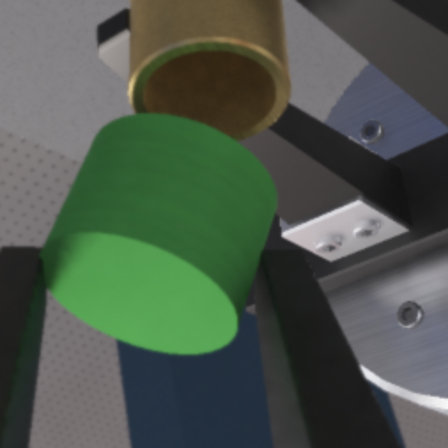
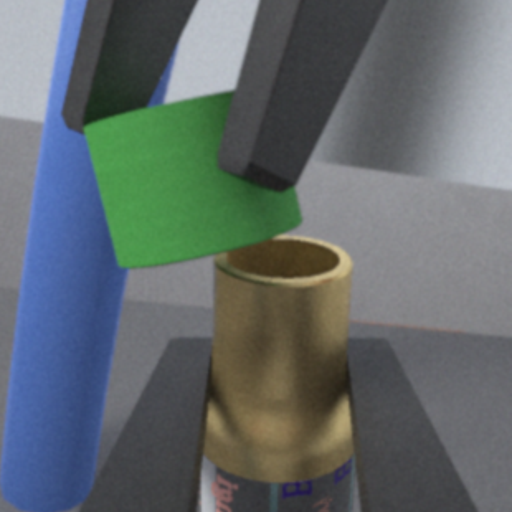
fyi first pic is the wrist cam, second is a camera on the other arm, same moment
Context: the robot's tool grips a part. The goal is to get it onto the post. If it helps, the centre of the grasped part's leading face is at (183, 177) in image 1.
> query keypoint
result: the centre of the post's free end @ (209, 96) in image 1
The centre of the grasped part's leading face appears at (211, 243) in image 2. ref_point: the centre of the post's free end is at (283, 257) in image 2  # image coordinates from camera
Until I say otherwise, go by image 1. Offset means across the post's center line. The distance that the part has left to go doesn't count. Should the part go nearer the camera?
Yes
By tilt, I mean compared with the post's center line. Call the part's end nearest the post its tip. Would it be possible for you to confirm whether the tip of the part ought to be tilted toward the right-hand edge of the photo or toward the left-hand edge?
It ought to be tilted toward the left-hand edge.
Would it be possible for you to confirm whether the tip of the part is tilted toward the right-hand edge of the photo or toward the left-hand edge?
It is tilted toward the right-hand edge.
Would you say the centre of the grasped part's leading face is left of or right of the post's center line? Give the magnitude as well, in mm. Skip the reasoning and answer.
Left, 3.7 mm
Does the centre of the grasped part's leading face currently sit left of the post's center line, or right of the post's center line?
Left
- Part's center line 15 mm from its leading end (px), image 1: (146, 271)
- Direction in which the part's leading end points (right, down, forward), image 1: [0.31, -0.75, 0.59]
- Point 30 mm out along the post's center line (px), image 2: (290, 46)
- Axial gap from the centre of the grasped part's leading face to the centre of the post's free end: 4.1 mm
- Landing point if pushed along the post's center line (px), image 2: (211, 271)
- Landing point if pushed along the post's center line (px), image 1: (183, 153)
